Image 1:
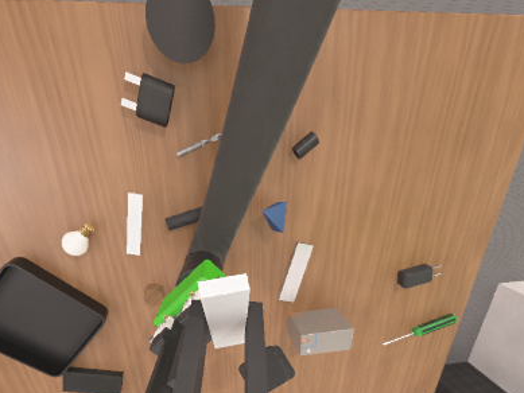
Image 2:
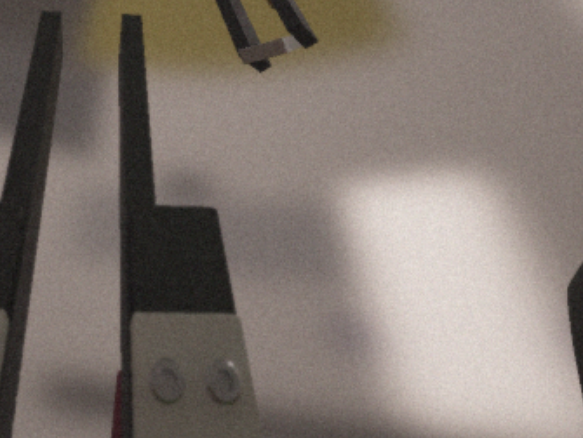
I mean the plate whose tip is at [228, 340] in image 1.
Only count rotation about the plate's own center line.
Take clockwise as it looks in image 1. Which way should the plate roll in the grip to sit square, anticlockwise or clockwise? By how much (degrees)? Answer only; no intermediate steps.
Clockwise, 13.3°
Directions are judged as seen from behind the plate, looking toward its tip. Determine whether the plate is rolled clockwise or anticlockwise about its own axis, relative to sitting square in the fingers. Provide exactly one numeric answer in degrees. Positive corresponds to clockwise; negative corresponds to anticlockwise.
-13.3
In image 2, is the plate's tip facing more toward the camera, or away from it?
Toward
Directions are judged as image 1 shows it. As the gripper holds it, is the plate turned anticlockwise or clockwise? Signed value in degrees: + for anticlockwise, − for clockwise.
13.3
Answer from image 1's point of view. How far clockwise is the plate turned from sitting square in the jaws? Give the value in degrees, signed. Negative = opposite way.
-13.3
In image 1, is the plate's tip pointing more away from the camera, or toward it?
Away
